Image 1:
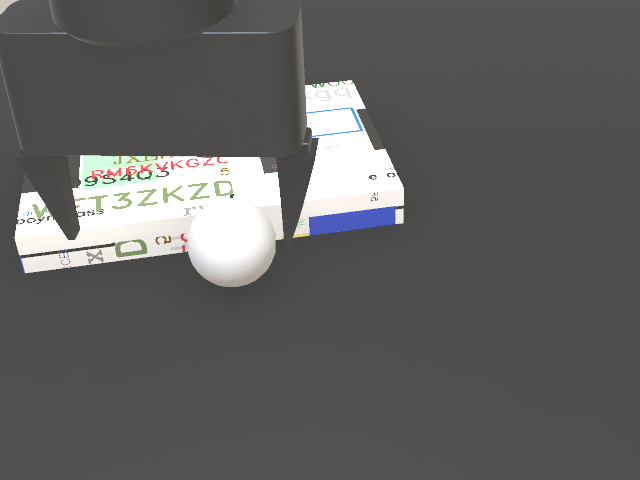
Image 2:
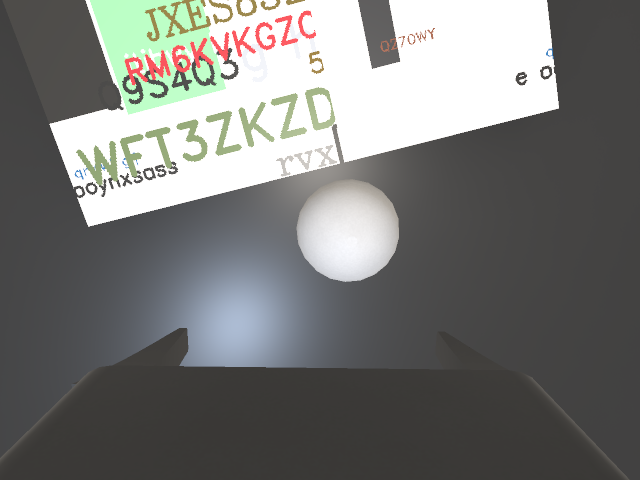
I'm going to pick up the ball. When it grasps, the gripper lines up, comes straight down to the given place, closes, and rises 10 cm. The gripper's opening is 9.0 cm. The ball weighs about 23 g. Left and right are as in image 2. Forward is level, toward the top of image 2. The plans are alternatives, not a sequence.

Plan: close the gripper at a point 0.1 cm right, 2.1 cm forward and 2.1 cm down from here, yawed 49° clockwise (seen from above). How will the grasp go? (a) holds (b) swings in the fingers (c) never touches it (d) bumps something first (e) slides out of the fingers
e

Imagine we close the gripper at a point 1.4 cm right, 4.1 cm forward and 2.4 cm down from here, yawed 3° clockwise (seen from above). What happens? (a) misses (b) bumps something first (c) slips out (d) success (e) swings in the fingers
d

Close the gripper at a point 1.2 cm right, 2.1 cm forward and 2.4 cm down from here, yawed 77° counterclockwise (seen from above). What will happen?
It's held firmly, and lifts cleanly.

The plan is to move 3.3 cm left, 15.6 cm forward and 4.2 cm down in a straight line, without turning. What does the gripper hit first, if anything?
The book

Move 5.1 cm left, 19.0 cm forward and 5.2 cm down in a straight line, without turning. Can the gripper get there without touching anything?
No.
